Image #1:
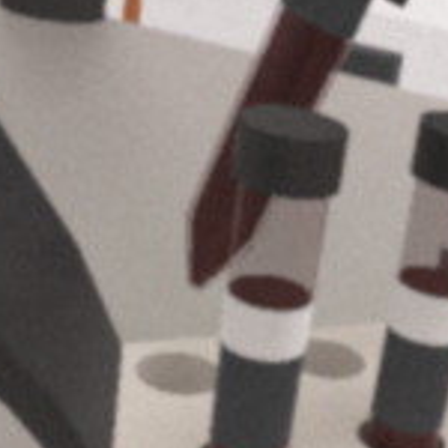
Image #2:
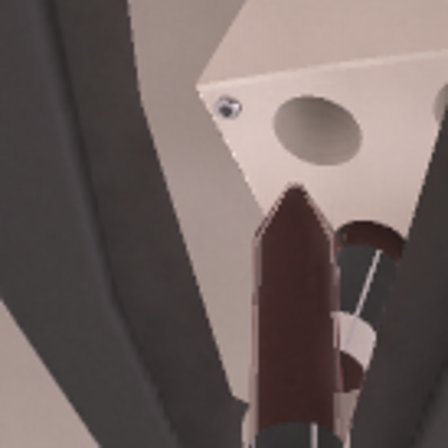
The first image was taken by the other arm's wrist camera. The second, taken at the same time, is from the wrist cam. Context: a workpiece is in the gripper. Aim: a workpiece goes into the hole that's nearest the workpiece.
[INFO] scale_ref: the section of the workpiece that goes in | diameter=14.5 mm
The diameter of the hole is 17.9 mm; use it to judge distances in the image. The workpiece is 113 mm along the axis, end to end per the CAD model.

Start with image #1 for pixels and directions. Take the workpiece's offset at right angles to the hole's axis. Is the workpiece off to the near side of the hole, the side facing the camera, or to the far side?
far

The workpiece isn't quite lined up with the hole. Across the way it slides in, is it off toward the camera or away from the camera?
away

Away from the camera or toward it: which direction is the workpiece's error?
Away from the camera.

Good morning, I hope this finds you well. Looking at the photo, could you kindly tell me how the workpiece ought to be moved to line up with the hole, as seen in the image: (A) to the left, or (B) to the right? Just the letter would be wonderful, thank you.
A

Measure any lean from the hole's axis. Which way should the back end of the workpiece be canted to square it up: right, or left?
It should be canted left.
